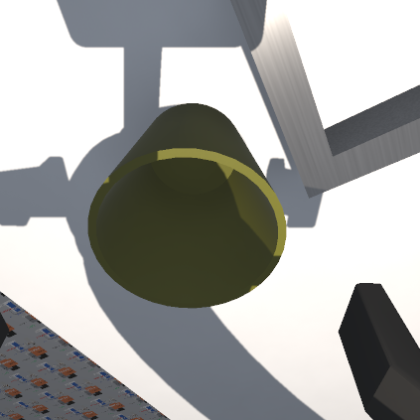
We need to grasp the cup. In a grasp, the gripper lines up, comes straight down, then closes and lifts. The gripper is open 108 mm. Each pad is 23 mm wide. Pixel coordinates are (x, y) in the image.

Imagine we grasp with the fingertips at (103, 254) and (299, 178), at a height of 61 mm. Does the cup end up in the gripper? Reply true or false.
true
